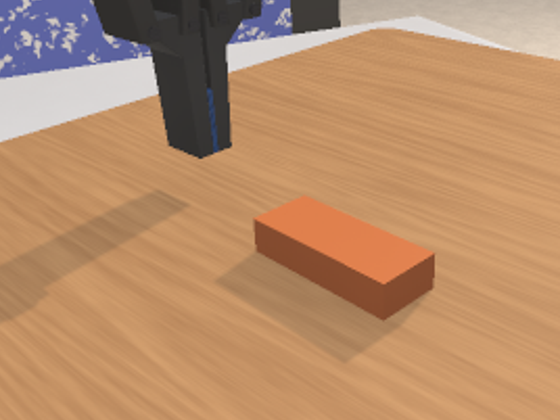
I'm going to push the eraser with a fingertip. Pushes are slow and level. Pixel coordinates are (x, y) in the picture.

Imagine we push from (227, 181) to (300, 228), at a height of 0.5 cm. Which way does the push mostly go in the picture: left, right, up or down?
right

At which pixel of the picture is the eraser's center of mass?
(340, 252)

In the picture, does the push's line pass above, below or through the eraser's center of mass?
Through it

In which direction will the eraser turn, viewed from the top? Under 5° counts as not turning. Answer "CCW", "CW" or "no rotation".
no rotation
